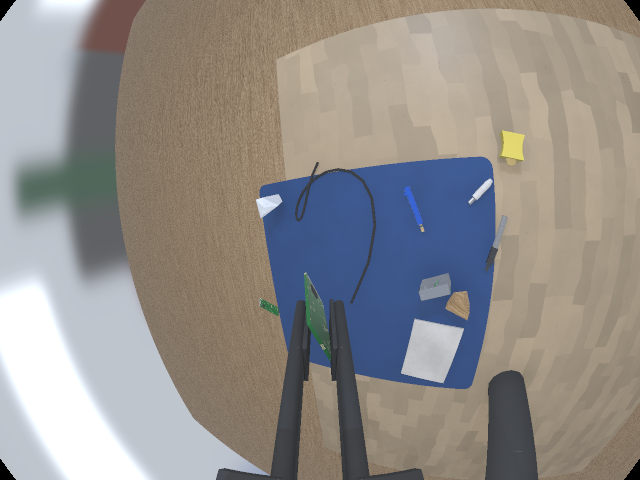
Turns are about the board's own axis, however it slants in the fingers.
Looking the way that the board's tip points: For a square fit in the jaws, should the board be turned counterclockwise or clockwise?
clockwise
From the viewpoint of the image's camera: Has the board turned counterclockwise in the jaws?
yes
